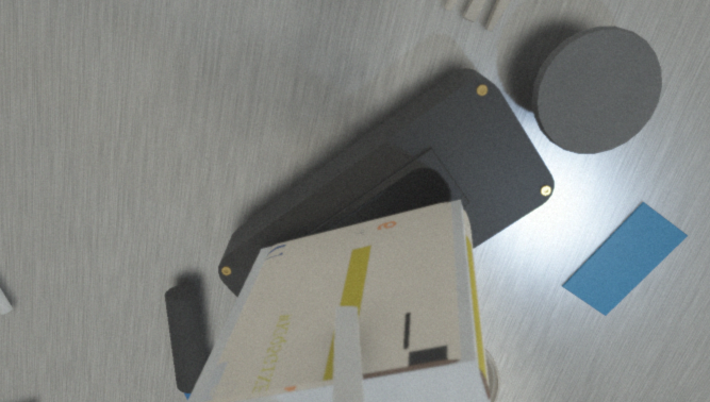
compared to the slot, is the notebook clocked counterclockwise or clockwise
clockwise
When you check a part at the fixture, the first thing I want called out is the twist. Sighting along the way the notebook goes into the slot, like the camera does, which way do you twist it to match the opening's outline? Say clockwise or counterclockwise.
counterclockwise
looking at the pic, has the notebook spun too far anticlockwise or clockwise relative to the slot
clockwise
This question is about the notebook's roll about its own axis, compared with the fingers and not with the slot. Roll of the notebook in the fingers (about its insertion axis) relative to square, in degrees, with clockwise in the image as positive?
-21°
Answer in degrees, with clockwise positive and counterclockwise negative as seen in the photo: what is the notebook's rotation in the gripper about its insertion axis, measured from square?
-21°
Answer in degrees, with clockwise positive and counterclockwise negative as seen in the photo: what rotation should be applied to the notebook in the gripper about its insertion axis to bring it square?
+21°
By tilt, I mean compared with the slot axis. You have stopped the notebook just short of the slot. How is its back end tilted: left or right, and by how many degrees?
Left, 8°
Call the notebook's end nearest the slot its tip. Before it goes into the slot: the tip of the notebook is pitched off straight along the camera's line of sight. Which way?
Toward the lens
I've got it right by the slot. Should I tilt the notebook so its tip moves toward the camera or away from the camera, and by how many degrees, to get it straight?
Tip away from the camera, 5°
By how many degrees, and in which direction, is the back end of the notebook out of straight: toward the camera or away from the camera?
5°, away from the camera
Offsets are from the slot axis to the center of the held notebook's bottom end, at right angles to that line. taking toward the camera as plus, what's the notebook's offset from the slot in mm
+1.1 mm
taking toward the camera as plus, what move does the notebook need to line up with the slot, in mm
-1.1 mm
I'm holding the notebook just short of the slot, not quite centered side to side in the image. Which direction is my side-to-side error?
Rightward.
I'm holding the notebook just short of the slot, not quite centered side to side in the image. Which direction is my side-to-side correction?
Leftward.
